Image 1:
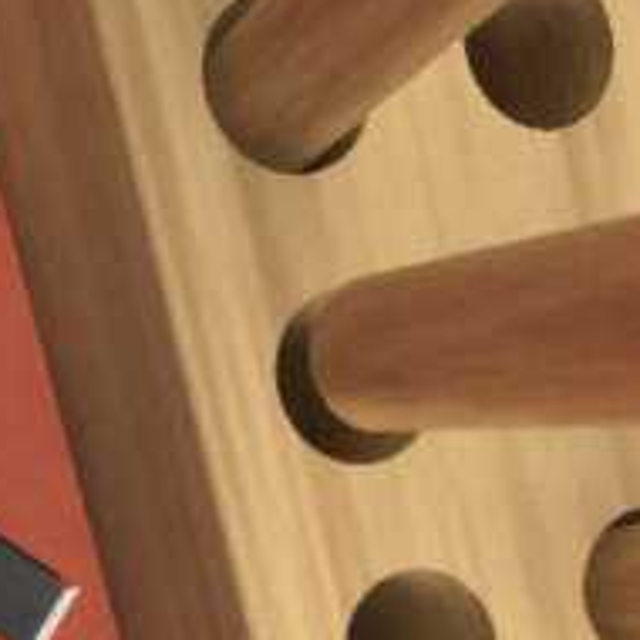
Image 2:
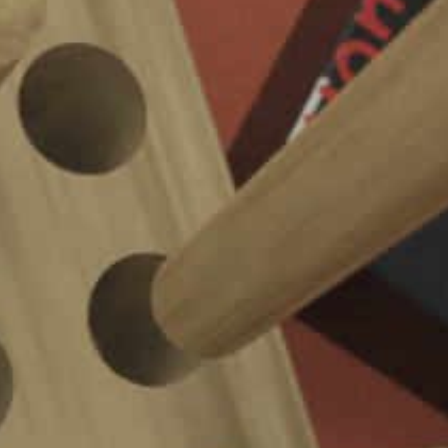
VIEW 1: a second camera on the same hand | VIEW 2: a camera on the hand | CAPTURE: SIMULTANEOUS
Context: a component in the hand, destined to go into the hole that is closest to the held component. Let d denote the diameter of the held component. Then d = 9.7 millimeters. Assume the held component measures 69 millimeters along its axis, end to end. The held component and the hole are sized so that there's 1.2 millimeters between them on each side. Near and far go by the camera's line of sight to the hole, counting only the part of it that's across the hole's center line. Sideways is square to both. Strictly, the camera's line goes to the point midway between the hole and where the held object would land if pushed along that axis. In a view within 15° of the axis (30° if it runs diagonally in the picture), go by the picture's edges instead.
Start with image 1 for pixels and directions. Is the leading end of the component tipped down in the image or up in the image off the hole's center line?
up
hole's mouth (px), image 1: [356, 376]
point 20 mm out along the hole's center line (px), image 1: [489, 315]
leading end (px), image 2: [206, 302]
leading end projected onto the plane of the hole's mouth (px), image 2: [170, 318]
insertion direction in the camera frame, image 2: [-0.34, 0.11, 0.93]
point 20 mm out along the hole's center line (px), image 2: [245, 277]
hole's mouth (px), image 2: [152, 319]
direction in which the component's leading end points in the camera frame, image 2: [-0.32, 0.24, 0.91]
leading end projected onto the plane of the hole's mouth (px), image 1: [332, 376]
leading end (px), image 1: [379, 353]
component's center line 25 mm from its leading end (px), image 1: [575, 330]
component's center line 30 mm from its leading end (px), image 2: [381, 159]
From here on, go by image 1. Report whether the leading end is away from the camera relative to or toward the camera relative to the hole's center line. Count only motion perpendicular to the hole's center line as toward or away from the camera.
toward
